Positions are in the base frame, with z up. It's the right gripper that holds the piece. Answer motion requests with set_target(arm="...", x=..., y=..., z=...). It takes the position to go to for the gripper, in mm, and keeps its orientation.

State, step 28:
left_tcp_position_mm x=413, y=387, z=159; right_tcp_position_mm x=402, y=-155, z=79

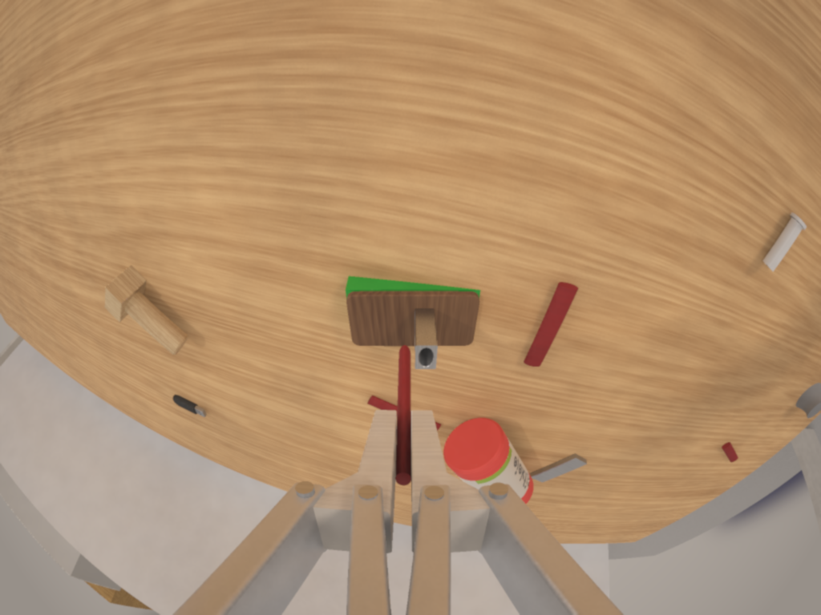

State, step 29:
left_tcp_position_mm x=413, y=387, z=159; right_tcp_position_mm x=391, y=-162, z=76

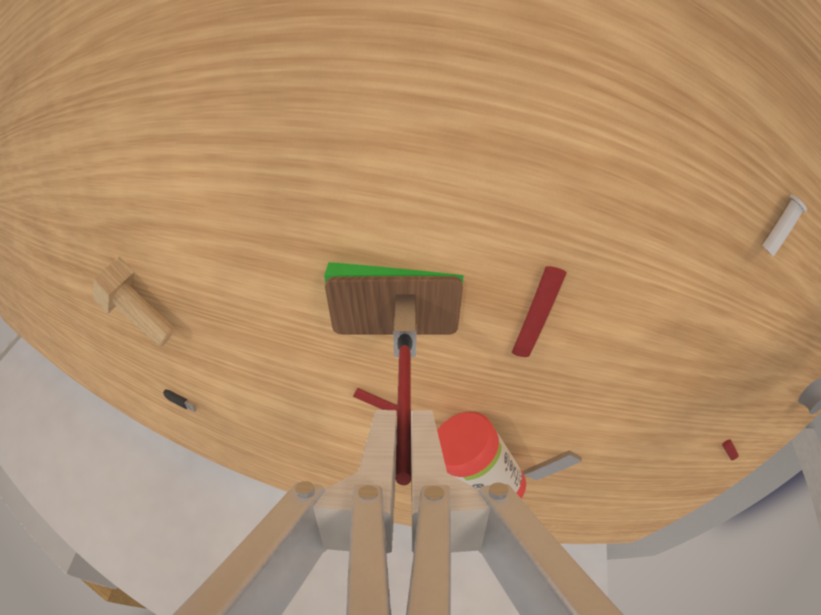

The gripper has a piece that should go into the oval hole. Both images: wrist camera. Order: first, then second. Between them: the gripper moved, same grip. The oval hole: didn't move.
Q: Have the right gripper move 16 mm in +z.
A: set_target(arm="right", x=391, y=-162, z=92)
